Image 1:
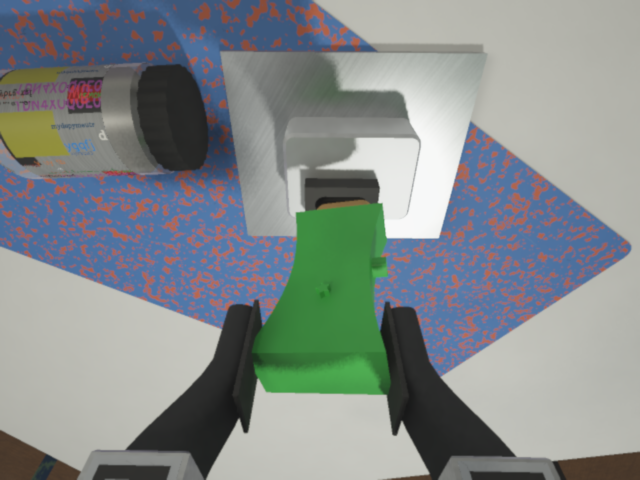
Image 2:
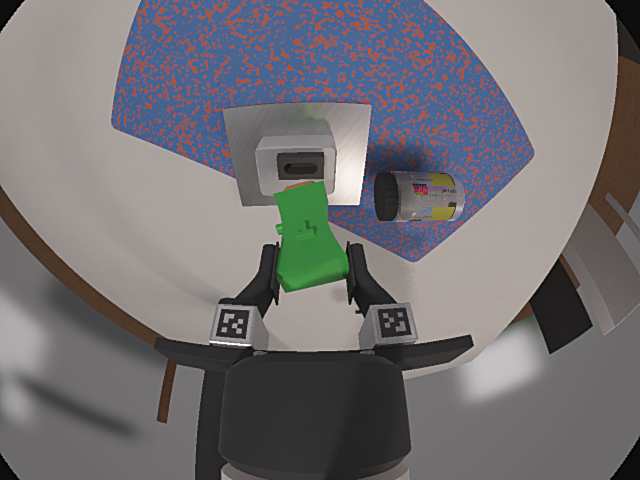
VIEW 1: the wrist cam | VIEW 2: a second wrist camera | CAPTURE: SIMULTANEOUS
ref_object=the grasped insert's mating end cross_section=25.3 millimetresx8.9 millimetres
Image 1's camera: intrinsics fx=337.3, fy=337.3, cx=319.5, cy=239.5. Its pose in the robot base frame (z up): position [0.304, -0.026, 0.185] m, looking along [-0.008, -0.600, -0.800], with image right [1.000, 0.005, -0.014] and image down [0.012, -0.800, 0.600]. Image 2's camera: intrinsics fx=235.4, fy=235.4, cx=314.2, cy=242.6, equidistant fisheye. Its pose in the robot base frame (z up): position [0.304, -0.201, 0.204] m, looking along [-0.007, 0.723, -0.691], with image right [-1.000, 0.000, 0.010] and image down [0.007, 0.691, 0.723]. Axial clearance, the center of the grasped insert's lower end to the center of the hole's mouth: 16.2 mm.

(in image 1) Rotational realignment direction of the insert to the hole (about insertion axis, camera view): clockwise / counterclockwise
clockwise
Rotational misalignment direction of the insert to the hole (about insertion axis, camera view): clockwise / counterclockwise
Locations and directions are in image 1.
counterclockwise
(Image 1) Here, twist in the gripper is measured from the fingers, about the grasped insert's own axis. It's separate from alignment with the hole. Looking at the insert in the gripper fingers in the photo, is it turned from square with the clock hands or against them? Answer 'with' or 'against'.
against
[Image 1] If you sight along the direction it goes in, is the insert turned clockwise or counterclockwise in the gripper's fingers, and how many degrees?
Counterclockwise, 12 degrees
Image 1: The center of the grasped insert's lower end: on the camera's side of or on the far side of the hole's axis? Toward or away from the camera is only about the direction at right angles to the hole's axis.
camera's side
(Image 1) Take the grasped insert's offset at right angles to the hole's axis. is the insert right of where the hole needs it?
yes
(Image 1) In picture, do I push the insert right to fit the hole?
No
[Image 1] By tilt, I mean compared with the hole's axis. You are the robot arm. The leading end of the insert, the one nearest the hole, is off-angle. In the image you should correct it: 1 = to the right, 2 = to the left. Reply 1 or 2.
2
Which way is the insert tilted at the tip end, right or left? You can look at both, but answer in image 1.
Right
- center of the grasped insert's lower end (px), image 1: (344, 210)
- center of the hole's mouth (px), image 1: (341, 205)
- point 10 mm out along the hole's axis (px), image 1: (342, 216)
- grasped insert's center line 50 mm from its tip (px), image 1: (332, 290)
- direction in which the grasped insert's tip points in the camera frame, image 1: [0.14, -0.60, 0.79]
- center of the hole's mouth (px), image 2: (300, 168)
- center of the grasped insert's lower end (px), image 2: (299, 187)
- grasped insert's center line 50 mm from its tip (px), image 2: (307, 233)
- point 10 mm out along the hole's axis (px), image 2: (300, 175)
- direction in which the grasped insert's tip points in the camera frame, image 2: [-0.13, -0.71, 0.69]
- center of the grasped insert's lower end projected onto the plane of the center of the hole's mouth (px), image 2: (300, 176)
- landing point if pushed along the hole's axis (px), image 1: (342, 192)
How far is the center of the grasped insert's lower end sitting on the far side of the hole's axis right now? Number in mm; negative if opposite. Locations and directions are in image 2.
7.5
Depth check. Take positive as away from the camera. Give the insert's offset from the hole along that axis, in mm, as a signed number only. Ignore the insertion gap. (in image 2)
+7.5
